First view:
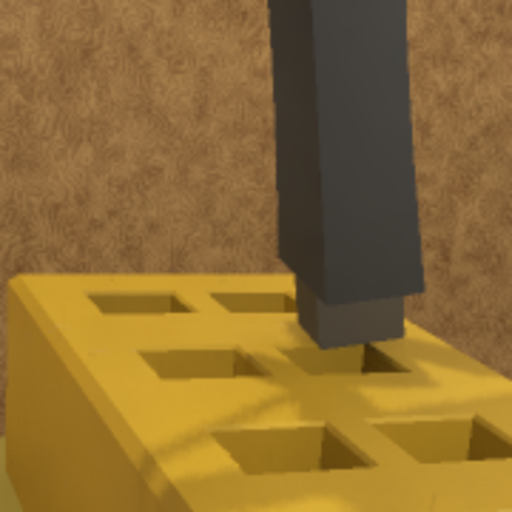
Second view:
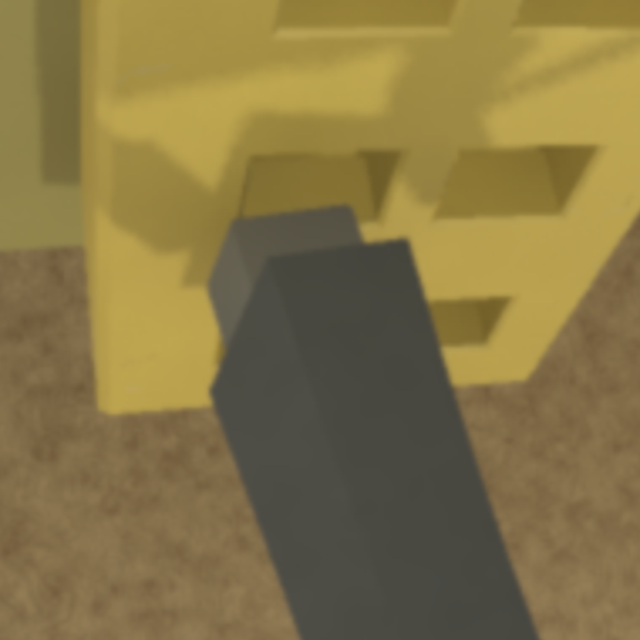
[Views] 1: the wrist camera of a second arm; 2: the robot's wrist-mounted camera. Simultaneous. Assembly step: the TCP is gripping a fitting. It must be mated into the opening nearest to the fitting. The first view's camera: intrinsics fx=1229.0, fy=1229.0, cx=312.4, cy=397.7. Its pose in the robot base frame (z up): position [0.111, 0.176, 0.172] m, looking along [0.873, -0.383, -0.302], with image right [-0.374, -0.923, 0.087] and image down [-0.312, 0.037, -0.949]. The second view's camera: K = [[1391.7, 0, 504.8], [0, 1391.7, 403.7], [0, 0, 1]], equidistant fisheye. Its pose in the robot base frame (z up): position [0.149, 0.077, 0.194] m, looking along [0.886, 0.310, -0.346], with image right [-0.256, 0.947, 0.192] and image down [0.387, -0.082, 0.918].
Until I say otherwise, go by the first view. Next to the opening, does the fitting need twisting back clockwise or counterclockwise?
counterclockwise

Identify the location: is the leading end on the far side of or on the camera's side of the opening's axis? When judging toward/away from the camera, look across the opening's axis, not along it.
Far side

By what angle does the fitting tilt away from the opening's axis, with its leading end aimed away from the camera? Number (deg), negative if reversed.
4

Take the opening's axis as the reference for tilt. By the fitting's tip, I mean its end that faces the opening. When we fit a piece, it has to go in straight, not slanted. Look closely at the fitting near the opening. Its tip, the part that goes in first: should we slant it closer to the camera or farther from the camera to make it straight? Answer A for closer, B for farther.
A

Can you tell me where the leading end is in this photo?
(350, 332)

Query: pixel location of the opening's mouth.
(339, 357)

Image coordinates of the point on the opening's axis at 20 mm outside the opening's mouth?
(352, 220)

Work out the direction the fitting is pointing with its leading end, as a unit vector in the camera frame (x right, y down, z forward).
[0.06, 0.93, 0.36]

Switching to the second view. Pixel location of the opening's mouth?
(319, 194)

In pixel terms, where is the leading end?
(275, 243)

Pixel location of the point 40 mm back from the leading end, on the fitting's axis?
(400, 609)

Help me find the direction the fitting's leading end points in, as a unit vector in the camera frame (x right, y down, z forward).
[-0.34, -0.89, 0.29]

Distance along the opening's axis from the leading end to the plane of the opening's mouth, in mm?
2.2 mm

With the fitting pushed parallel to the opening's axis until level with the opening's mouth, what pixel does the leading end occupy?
(273, 225)

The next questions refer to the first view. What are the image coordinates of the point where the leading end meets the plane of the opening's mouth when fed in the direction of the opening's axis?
(348, 346)

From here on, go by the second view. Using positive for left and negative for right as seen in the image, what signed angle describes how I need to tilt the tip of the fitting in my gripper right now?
-9°

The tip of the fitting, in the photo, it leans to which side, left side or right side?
left
